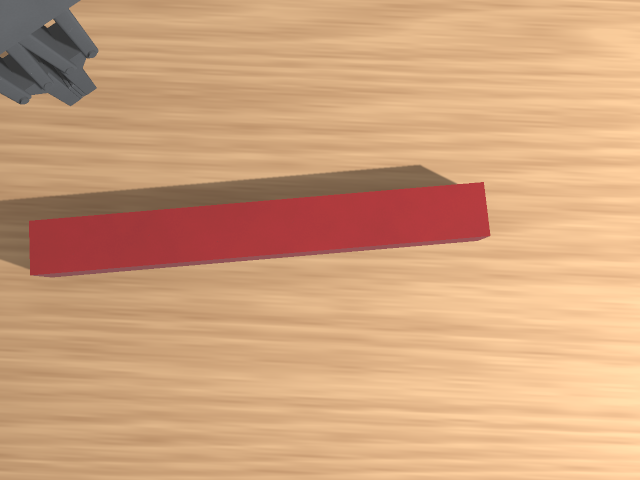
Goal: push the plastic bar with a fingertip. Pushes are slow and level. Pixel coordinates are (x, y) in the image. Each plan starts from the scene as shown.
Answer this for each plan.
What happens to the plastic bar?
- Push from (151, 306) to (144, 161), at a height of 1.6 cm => It slides, and turns clockwise by about 30° (seen from above).
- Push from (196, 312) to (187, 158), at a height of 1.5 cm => It slides, and turns clockwise by about 30° (seen from above).
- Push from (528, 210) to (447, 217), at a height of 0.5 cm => It slides along with almost no turn.
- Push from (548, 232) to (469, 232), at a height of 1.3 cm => It slides along with almost no turn.
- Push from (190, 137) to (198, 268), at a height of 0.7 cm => It slides, and turns counterclockwise by about 20° (seen from above).
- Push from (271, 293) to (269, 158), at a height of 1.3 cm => It slides, and turns counterclockwise by about 30° (seen from above).
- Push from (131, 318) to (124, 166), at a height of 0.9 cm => It slides, and turns clockwise by about 30° (seen from above).
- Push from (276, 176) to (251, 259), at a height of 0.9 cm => It slides along with almost no turn.
